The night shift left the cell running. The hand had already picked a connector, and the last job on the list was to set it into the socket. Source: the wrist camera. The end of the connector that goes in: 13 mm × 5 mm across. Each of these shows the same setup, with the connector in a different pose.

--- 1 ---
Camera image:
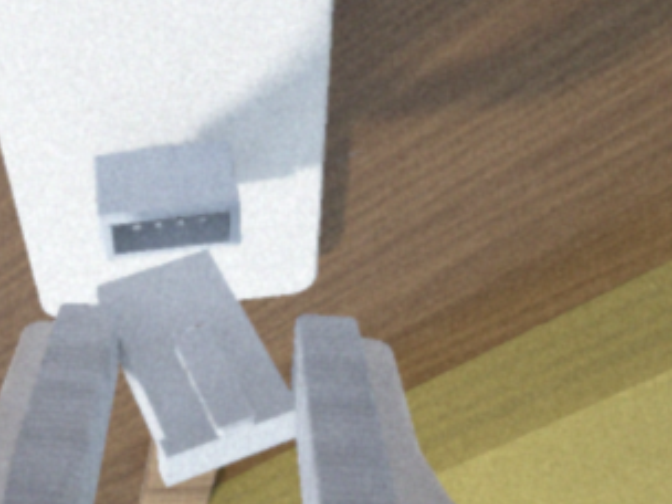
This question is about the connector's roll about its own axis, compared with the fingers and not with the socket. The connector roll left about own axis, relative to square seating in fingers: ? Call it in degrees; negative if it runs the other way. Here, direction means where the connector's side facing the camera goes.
0.2

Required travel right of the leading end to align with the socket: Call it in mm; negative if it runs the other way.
2.7

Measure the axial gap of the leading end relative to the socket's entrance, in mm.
5.9

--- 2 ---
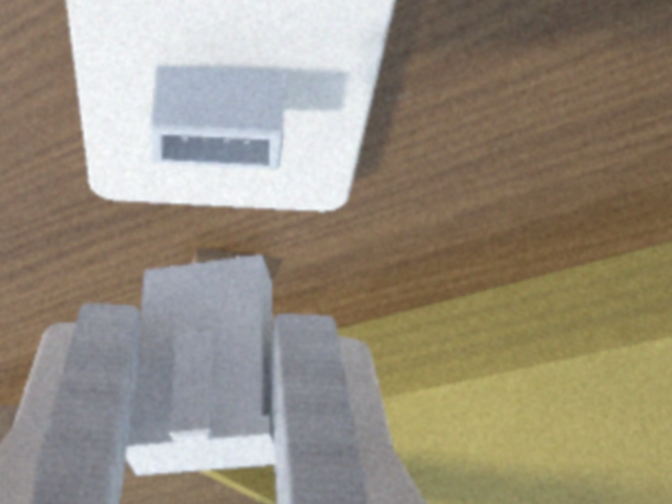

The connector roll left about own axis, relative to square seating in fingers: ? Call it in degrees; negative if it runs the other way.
16.5

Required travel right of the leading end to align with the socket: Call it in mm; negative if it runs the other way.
0.1

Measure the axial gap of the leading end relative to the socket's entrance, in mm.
18.5

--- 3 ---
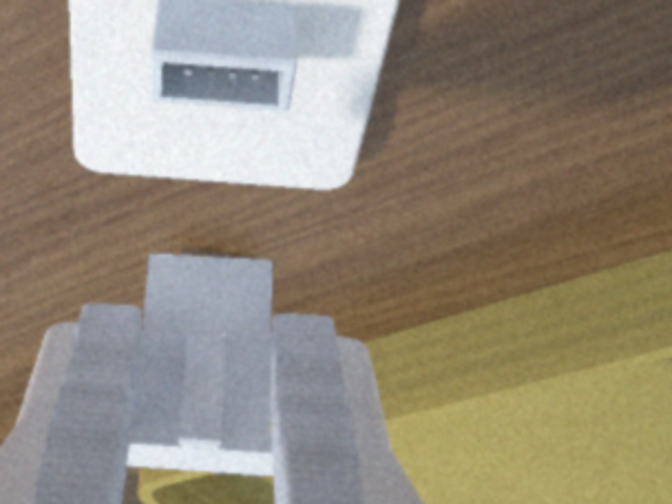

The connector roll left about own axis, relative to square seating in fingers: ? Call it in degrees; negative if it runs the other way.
0.0

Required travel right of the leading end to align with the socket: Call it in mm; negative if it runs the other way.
0.3

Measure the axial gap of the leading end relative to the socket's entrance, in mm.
16.7

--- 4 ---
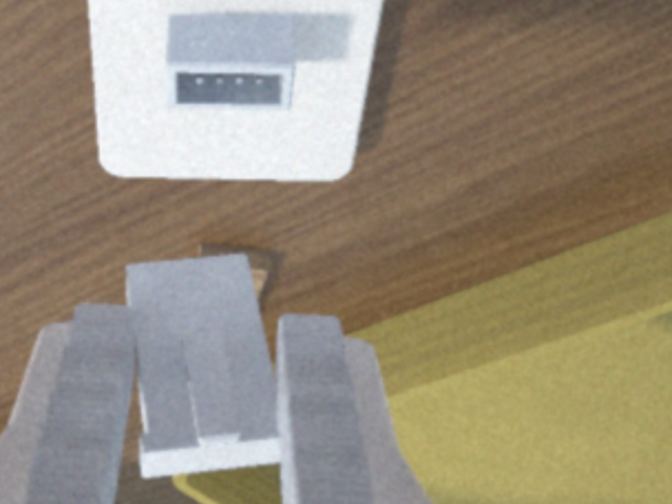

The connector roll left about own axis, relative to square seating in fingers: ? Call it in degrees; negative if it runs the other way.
-1.8

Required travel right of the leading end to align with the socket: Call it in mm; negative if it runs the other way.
5.1

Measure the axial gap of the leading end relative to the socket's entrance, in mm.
27.2

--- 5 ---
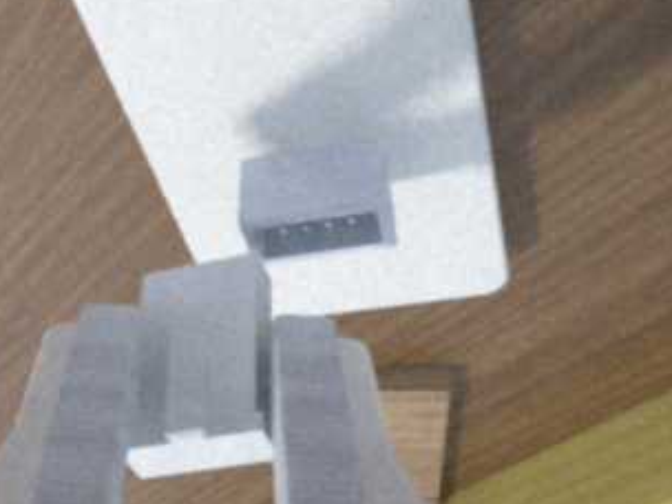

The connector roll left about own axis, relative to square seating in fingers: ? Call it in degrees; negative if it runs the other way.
22.9

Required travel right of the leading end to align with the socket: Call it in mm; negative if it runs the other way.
11.9

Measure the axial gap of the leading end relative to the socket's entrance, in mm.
3.1

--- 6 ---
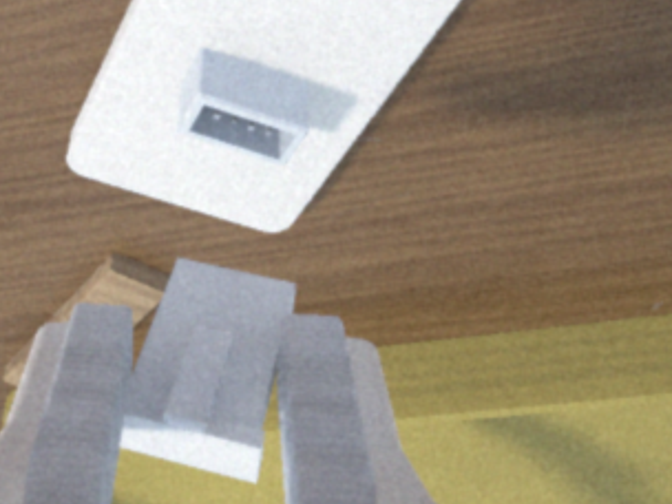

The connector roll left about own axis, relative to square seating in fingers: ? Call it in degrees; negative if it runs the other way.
-0.6

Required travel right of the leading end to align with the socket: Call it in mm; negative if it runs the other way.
0.5

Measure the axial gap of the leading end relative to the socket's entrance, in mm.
29.3

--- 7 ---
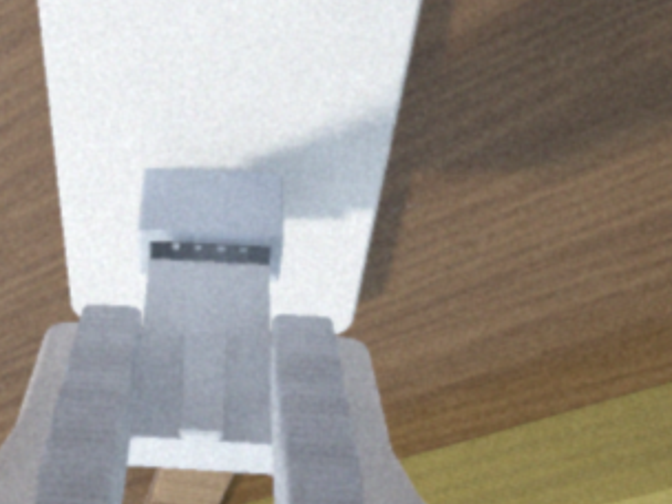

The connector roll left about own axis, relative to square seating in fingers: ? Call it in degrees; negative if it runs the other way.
0.0

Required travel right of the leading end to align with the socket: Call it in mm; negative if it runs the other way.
0.0

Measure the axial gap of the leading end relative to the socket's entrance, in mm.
2.2

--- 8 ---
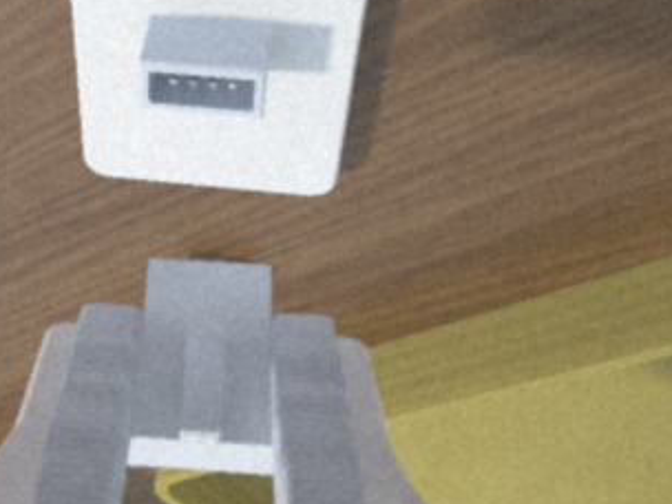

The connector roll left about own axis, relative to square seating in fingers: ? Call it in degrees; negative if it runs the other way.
0.0

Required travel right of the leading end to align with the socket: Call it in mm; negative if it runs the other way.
-4.0

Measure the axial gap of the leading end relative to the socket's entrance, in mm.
26.6
